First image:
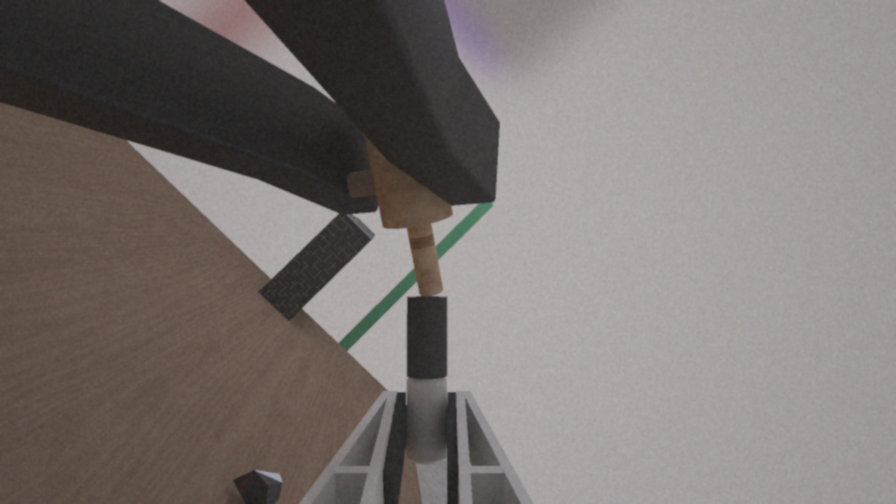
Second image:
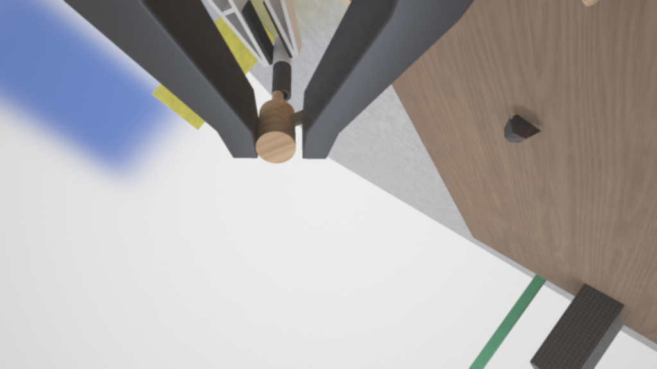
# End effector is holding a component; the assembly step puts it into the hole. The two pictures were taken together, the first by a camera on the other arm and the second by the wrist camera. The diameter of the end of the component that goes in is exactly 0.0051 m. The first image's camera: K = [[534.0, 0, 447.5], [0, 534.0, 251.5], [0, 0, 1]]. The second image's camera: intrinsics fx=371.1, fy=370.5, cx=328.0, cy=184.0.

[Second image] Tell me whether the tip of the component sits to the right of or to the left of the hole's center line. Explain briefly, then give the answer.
Tip at (277, 95), hole at (281, 95)
Gap along the axis ≈ 0.9 mm
Pushed straight in, it lands at (277, 94)
Its miss has a component of 3.7 px to the left
Scale that way ≈ 2.3 px/mm
Offset = 3.7 / 2.3 = 1.6 mm
Final answer: Left

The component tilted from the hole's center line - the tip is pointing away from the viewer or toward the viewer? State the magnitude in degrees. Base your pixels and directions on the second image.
Away, 20 degrees

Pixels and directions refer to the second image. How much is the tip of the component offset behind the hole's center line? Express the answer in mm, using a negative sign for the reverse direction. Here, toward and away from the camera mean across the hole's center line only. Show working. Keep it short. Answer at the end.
The second image: tip at (277, 95), hole at (281, 95)
The first image: tip at (431, 292), hole at (427, 296)
Let g be the gap along the axis, d the offset away from the second image's camera, and s the offset to the right in the second image
s ≈ -1.6 mm
In the second image it looks 0.1 mm out along the axis: 0.75 g + 0.66 d = 0.1
In the first image it looks 0.9 mm out along the axis: 1.0 g + 0.02 d + 0.01 s = 0.9
Solving: g = 0.9 mm, d = -0.9 mm
Final answer: -0.9
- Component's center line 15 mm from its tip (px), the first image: (418, 222)
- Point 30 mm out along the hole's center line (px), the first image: (427, 156)
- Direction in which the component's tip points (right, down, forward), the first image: [0.17, 0.96, 0.24]
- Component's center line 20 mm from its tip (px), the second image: (276, 120)
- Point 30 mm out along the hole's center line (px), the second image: (279, 153)
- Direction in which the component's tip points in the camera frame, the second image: [-0.08, -0.68, 0.73]
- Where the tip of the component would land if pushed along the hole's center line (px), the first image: (431, 296)
